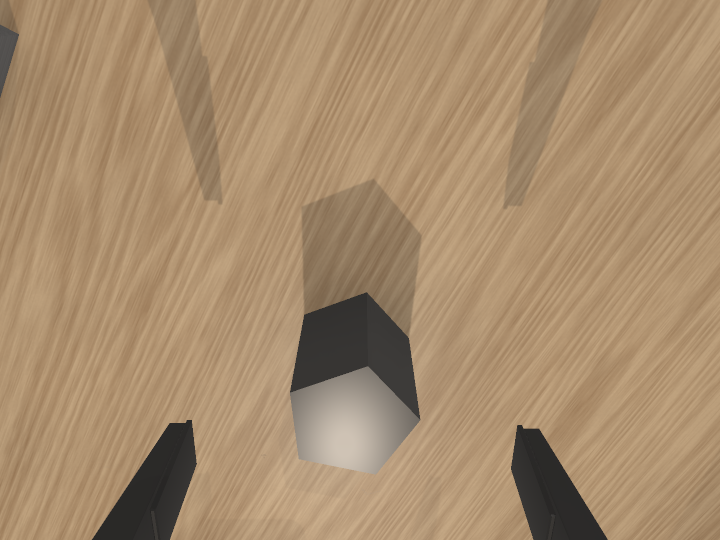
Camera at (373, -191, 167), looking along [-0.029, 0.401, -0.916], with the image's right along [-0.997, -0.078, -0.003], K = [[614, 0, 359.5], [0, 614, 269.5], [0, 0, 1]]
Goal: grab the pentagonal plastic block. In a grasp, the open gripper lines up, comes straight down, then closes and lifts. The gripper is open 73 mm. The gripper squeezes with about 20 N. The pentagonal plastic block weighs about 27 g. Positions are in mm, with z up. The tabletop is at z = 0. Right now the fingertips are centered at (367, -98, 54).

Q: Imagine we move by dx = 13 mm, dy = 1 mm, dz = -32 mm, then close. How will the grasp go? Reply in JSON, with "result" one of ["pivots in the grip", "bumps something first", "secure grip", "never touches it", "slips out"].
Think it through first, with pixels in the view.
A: Open fingertips: (175, 365) and (439, 369)
Their height above the table: 22 mm
Way in: clear.
The fingers overlap it by 19 mm from their tips.
Width at the pads: 32 mm
Once gripped, the pads press on it head-on.
Weight: about 27 g
Center of mass: (351, 378), 4 mm horizontally from the middle of where it's gripped
The pads can hold that.
Answer: {"result": "secure grip"}
